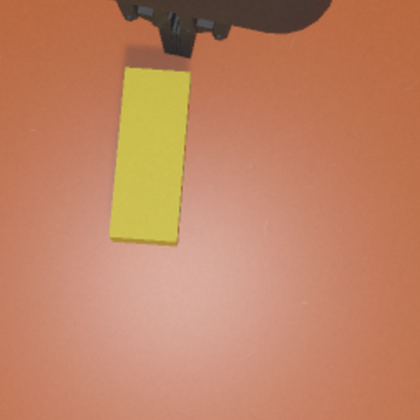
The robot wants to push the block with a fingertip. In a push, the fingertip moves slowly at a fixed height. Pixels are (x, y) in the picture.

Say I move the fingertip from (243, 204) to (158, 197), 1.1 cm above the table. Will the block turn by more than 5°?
Yes.

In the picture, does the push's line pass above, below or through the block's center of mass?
Below it

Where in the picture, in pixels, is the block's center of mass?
(151, 157)

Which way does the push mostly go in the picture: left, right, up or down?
left
